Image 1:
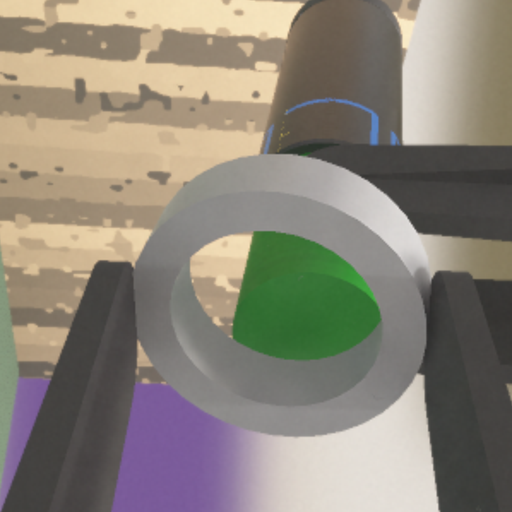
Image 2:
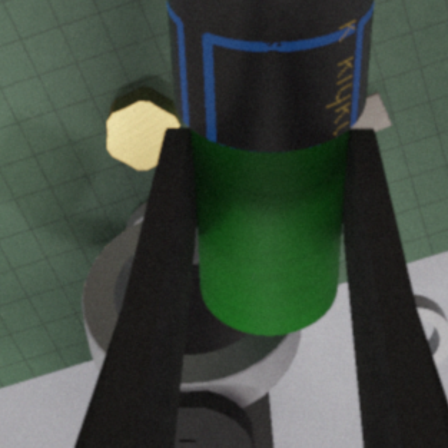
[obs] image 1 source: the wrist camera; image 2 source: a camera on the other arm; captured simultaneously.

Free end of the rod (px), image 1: (310, 338)
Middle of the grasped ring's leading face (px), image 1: (288, 280)
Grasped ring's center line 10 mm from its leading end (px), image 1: (275, 319)
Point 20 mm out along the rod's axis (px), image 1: (300, 422)
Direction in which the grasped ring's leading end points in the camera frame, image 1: [0.19, -0.53, 0.83]
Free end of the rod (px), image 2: (269, 281)
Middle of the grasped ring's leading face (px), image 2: (193, 287)
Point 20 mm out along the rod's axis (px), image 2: (269, 353)
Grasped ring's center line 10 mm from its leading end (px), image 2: (195, 319)
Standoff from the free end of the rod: 5.3 mm
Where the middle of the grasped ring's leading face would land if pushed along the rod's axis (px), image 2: (191, 267)
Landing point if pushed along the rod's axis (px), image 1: (291, 260)

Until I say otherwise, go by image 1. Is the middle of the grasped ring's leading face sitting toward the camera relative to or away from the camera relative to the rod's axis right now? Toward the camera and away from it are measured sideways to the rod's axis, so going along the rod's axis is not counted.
Toward

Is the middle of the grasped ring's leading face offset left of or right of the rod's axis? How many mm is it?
Left, 4.5 mm

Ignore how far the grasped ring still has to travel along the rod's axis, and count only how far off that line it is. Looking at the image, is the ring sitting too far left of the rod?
Yes

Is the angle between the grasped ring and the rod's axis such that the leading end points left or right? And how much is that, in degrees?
Right, 5 degrees

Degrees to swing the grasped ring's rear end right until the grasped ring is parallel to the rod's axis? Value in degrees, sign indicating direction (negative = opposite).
5
